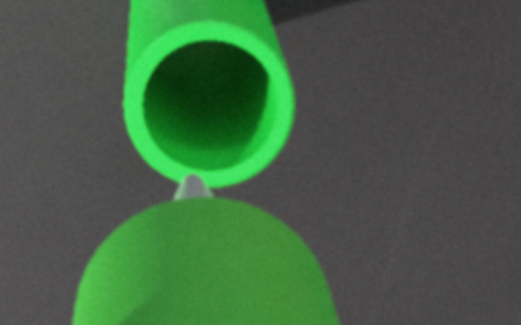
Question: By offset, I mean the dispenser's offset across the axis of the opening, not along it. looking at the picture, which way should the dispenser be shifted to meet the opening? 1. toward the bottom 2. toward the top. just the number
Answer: 2
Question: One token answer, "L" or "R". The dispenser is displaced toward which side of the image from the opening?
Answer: L
